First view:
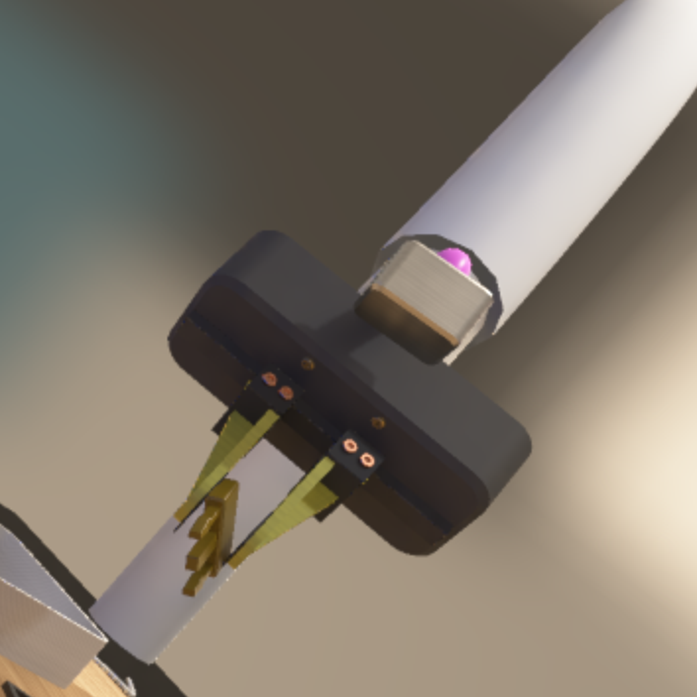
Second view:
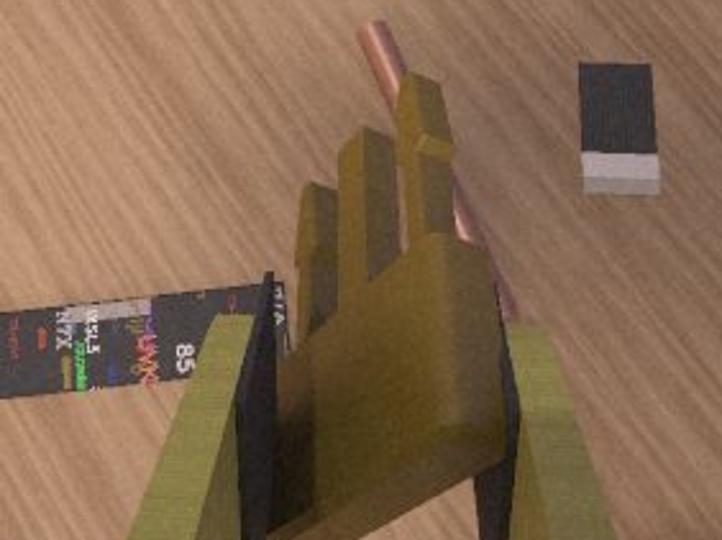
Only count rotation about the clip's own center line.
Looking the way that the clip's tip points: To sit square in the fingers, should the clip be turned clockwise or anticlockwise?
Anticlockwise
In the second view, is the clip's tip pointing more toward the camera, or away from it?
Away
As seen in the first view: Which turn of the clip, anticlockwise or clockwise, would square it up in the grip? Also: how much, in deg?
32° clockwise
